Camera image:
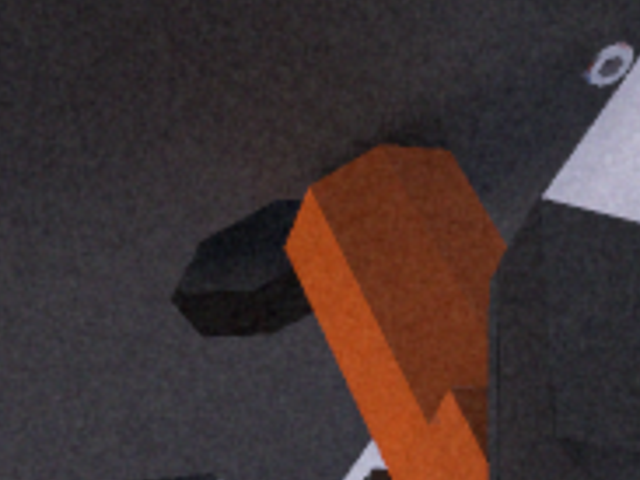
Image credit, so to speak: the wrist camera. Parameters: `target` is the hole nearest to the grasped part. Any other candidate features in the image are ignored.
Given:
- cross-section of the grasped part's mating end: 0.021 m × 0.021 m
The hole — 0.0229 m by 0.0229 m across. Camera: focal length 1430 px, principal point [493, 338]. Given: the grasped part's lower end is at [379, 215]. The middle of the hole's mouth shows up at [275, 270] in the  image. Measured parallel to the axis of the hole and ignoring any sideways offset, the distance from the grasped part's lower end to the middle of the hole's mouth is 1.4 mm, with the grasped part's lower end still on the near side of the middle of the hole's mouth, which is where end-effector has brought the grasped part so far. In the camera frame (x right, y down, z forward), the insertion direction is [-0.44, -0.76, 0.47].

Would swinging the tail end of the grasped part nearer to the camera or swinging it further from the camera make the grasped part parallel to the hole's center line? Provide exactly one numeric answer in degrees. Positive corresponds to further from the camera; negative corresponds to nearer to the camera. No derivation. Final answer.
+8

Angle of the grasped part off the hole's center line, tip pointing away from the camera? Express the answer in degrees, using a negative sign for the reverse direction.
+8

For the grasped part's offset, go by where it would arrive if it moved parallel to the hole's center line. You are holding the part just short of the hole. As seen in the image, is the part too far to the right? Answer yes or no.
Yes

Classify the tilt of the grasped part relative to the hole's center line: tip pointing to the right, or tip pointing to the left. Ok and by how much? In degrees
right, 1°

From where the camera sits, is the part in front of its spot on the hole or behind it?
in front
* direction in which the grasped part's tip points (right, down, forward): [-0.40, -0.71, 0.59]
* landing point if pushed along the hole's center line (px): [374, 206]
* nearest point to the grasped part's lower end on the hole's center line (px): [279, 280]
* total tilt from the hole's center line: 8°
